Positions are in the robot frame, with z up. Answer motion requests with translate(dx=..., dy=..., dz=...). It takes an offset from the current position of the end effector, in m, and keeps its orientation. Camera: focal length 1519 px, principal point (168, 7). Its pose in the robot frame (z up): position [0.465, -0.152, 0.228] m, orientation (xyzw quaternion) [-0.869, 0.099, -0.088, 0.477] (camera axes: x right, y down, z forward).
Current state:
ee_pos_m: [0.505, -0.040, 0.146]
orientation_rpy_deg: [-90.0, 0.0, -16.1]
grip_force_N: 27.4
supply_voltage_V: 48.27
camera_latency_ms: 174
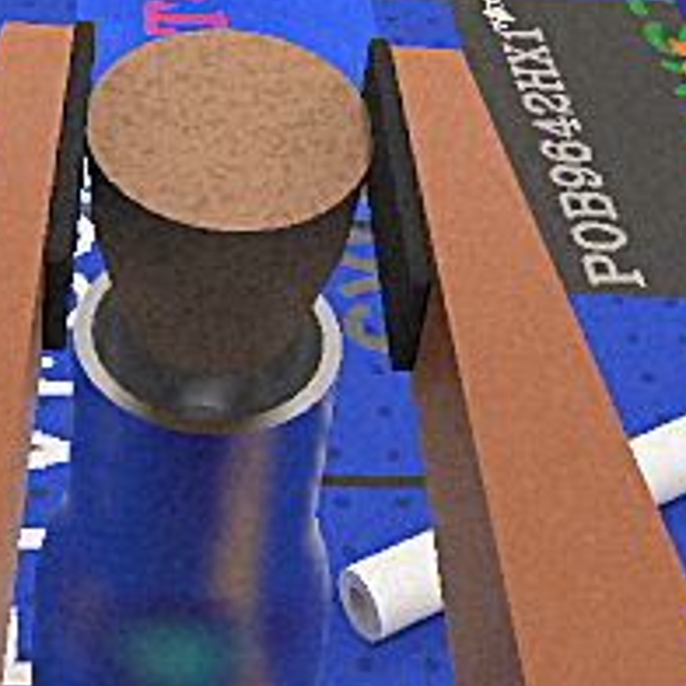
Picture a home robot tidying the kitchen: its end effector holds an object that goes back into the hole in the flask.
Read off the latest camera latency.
174 ms
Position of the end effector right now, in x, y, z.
[0.505, -0.040, 0.146]
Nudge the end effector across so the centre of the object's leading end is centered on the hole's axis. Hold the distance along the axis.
translate(dx=0.002, dy=0.005, dz=0.000)
